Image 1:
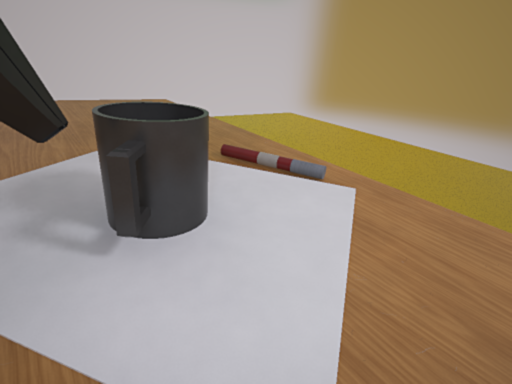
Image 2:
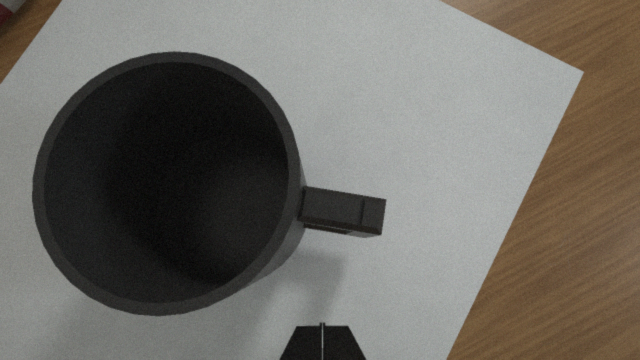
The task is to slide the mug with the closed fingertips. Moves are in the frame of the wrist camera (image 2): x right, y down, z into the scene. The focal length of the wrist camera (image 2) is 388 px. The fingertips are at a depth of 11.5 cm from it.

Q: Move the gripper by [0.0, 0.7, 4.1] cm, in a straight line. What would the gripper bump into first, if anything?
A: Nothing

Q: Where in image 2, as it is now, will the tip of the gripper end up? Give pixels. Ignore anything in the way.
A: [322, 314]
